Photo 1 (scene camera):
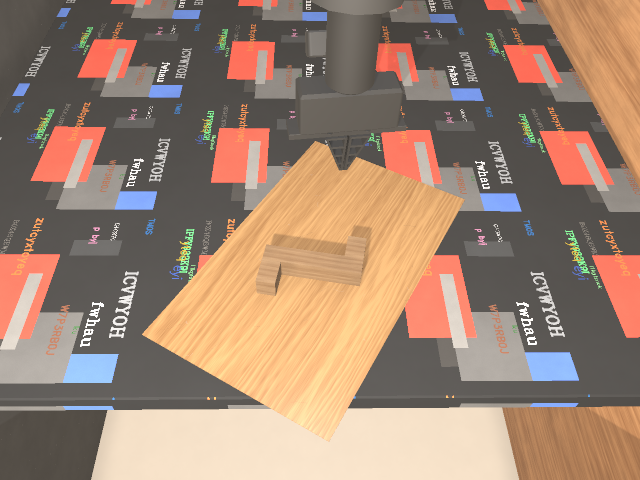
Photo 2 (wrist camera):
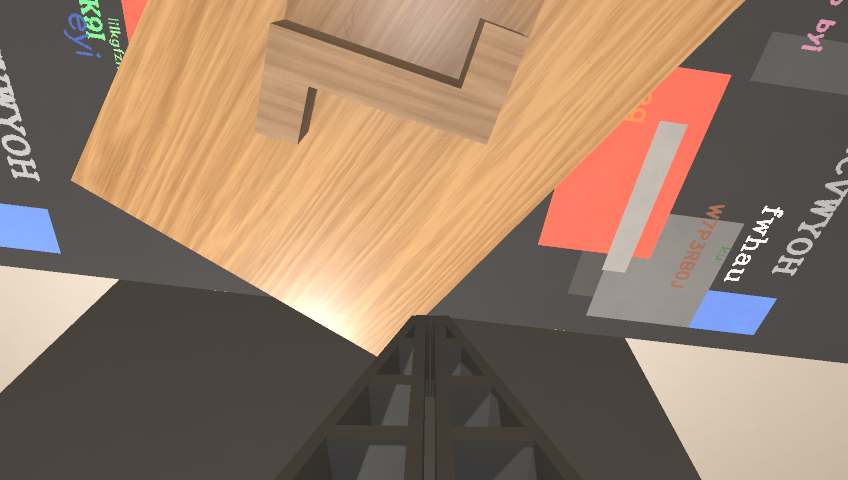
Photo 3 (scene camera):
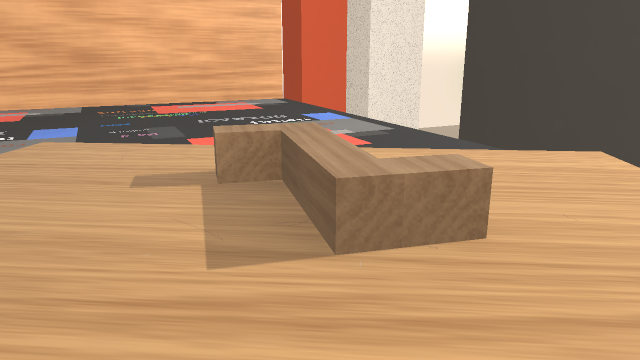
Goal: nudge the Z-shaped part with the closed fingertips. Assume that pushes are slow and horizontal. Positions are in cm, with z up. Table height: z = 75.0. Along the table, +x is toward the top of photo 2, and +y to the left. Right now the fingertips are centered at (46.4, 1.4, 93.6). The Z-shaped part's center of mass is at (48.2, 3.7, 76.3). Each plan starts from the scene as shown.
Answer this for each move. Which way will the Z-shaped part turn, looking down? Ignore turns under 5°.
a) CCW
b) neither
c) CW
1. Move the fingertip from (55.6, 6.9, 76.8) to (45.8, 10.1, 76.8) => a
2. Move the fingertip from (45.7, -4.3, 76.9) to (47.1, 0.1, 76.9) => b
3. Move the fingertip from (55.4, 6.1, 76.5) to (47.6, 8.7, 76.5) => a
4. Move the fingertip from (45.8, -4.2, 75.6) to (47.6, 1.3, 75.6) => b
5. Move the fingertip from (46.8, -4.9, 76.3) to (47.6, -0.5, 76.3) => b
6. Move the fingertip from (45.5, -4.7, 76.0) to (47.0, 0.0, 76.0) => b
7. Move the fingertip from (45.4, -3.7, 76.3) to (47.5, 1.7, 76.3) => b
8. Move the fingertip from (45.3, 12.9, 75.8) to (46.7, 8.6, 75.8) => b
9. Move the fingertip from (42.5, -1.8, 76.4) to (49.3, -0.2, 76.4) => a
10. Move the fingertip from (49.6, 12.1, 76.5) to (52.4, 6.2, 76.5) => c
